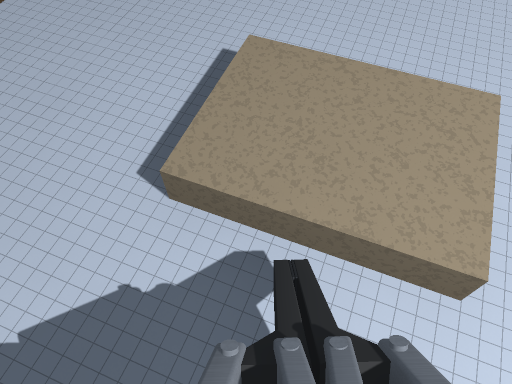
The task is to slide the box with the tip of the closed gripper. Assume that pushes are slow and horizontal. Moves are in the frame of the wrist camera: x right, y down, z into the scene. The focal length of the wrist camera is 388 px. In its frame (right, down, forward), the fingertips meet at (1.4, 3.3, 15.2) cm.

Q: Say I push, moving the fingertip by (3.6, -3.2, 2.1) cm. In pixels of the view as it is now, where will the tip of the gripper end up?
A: (367, 192)

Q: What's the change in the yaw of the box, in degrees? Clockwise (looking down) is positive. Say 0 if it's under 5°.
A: -18
